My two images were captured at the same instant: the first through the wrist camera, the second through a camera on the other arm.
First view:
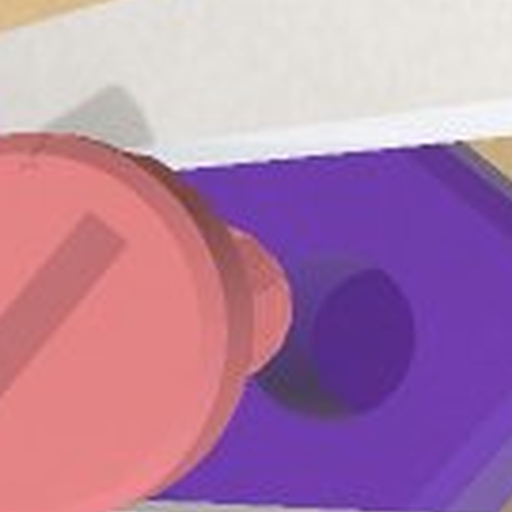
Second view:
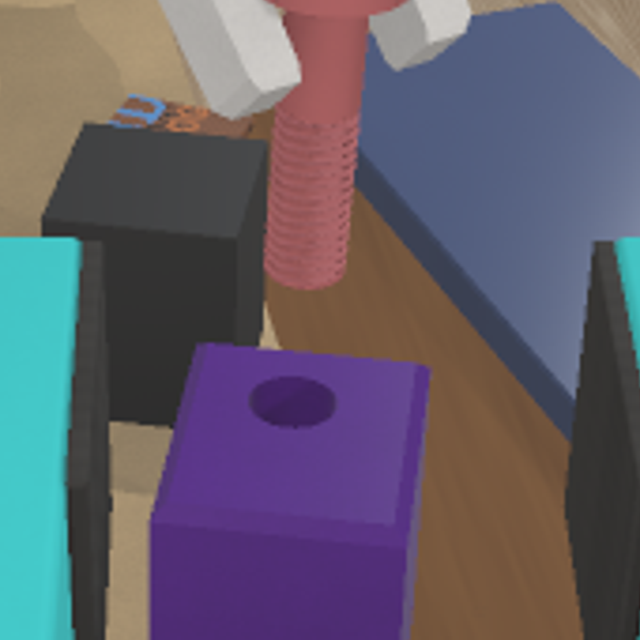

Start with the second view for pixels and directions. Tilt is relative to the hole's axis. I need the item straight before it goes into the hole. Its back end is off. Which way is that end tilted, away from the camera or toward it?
Away from the camera.

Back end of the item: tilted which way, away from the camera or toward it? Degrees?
Away from the camera, 2°

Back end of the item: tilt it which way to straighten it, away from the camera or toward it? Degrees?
Toward the camera, 2°

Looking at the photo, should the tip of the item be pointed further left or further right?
It should be pointed further right.

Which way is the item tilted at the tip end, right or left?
Left

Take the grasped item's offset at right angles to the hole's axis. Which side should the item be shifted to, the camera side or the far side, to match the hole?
The far side, 3.7 mm.

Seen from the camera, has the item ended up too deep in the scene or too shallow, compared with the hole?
Too shallow

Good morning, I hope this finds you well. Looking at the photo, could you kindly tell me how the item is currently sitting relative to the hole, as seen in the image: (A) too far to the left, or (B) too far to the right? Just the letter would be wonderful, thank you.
B
